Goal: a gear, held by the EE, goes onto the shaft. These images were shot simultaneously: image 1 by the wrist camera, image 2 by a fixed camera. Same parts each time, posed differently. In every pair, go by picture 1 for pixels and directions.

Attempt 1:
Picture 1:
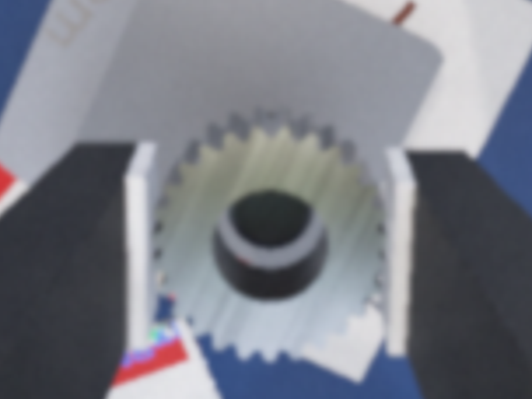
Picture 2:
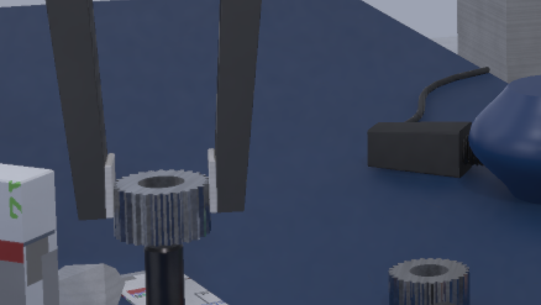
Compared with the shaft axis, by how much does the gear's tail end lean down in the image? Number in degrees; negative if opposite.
0.0
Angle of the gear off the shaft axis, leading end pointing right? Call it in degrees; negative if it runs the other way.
0.0
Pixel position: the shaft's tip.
(270, 208)
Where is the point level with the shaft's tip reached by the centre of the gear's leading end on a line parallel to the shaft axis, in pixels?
(270, 209)

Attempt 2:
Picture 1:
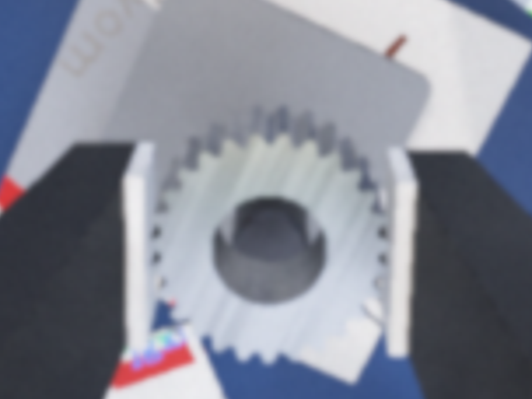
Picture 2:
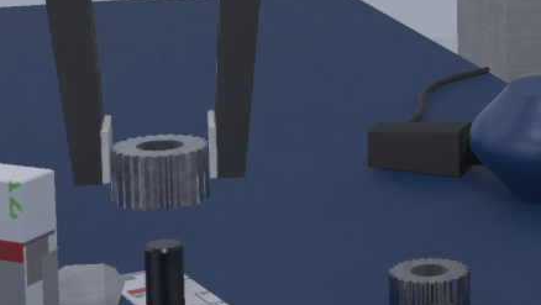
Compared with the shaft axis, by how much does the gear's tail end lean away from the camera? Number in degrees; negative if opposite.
0.8
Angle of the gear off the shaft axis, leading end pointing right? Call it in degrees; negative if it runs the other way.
0.0
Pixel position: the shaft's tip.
(270, 250)
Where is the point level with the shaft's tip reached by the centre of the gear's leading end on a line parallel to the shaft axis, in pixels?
(270, 176)

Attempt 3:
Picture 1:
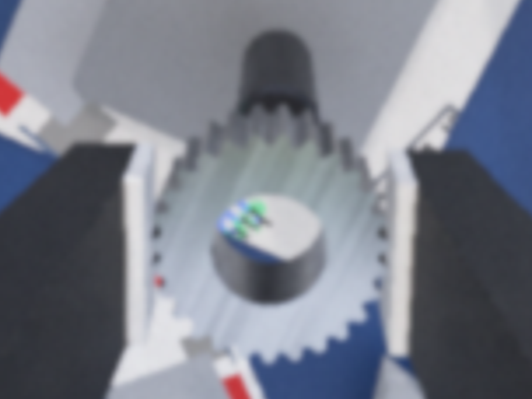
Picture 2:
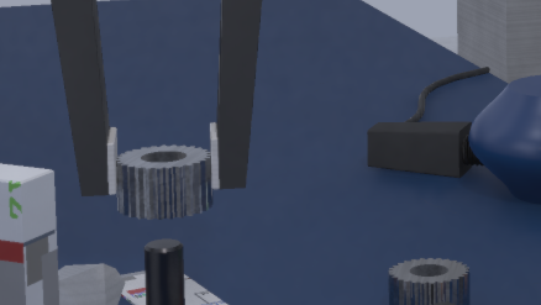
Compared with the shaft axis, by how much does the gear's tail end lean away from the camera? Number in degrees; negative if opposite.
0.0
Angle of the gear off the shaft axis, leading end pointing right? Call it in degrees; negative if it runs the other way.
0.0
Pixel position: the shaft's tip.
(277, 127)
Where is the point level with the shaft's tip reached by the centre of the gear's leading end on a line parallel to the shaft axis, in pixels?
(270, 191)

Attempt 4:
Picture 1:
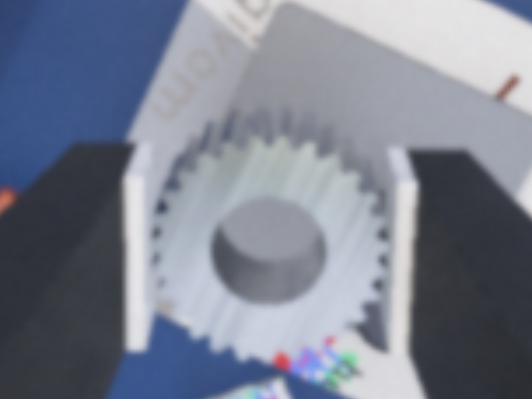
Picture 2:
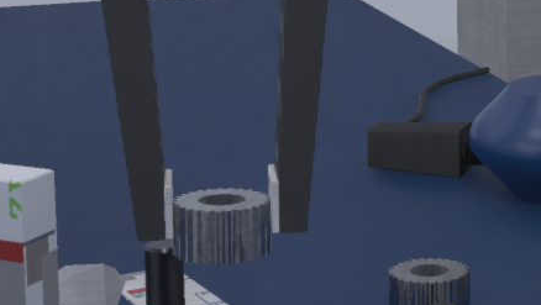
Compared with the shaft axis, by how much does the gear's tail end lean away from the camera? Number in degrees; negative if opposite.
1.6
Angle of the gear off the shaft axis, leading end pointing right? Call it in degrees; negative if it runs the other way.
1.4
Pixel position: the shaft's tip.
(397, 317)
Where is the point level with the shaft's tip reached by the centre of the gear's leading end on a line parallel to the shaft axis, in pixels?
(271, 208)

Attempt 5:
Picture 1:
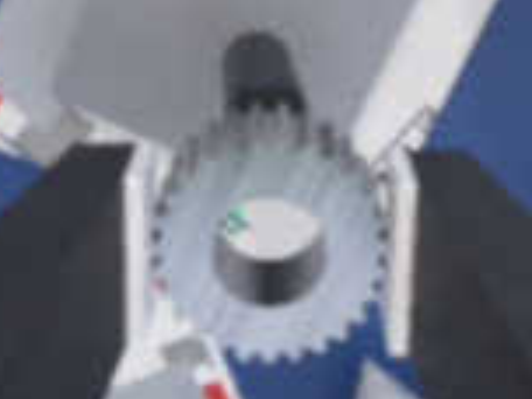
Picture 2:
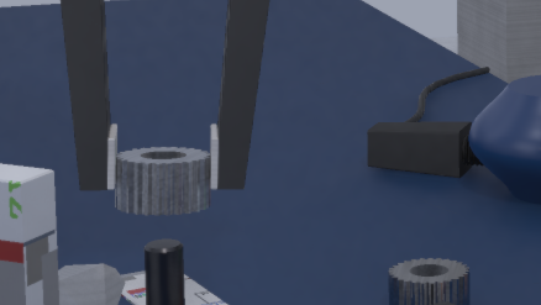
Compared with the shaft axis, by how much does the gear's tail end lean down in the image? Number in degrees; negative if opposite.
3.7
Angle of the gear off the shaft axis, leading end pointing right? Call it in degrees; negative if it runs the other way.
2.4
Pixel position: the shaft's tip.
(267, 121)
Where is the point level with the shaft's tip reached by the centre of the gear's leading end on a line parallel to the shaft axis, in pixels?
(266, 190)

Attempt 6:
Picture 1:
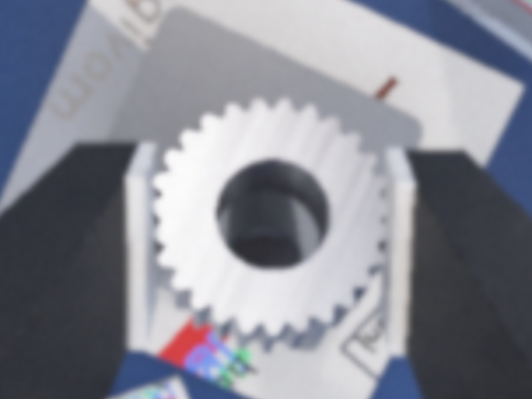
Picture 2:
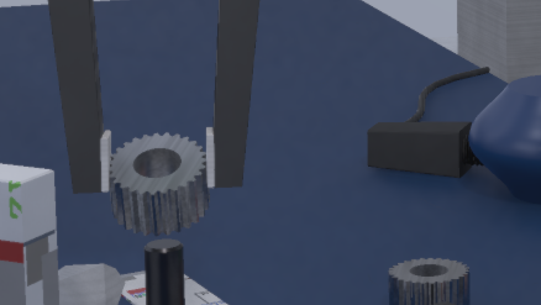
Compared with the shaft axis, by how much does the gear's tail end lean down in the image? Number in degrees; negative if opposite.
-23.7
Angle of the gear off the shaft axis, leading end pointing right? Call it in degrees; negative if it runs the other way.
-2.7
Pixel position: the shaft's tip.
(263, 268)
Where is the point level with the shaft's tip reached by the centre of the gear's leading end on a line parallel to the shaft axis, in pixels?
(265, 223)
